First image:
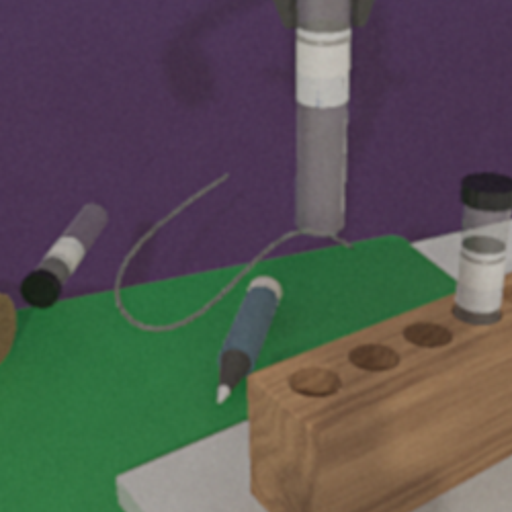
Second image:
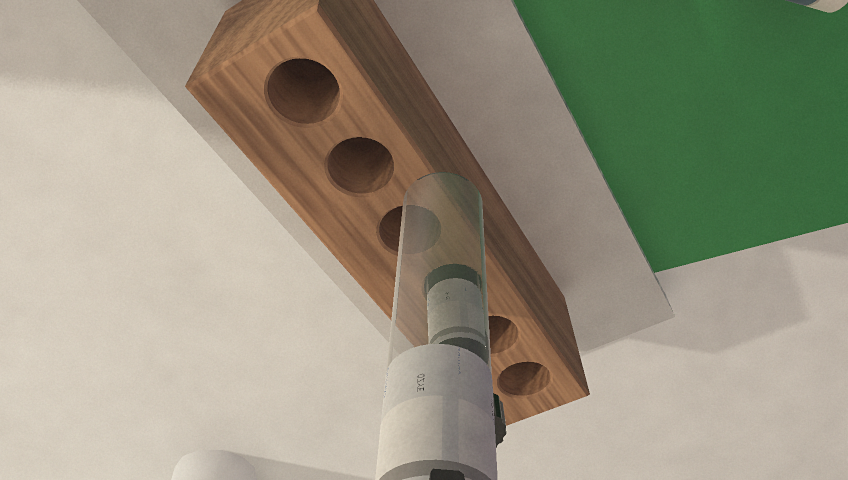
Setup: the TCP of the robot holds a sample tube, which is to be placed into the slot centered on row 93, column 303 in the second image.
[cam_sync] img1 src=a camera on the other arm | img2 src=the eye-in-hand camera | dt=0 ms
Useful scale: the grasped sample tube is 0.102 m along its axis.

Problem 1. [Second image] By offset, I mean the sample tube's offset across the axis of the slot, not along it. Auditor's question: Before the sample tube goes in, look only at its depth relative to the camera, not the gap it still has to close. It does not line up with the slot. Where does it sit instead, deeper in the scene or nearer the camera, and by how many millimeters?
Deeper in the scene, 1 mm
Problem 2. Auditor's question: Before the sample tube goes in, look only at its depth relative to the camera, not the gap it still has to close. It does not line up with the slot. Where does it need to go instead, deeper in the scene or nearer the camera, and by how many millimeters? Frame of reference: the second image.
Nearer the camera, 1 mm
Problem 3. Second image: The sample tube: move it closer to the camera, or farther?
Closer
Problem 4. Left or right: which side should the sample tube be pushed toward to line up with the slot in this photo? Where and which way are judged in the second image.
left
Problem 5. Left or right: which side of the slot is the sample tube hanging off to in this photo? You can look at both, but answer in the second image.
right
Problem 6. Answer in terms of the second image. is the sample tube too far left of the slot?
no
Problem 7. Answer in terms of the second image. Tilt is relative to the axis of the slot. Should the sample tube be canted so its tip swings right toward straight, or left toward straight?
Left
